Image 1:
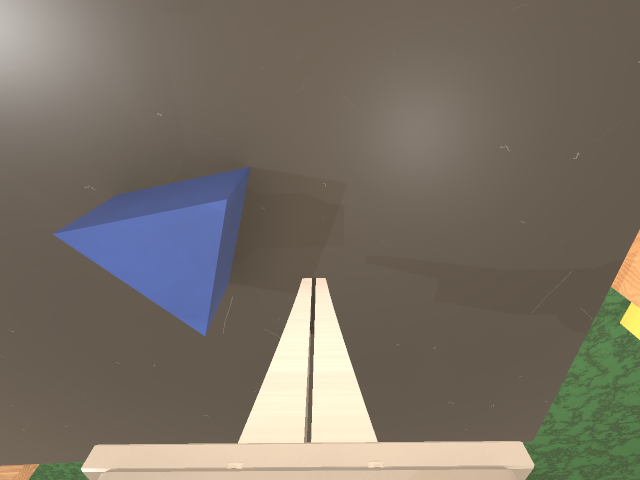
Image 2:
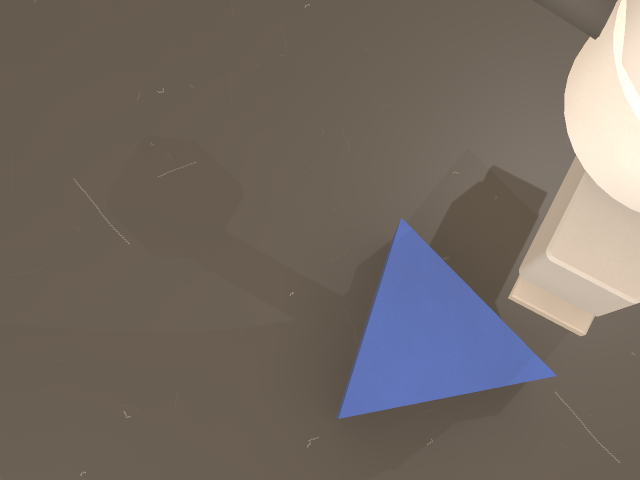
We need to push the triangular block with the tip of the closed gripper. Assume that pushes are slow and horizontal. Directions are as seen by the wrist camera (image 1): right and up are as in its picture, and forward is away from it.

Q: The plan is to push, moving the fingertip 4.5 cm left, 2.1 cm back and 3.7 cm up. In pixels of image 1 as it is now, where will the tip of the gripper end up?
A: (212, 202)

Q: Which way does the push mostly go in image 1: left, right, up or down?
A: left

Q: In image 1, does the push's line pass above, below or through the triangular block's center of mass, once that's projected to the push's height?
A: Above it

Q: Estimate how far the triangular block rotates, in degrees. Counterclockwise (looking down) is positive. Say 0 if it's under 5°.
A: 23
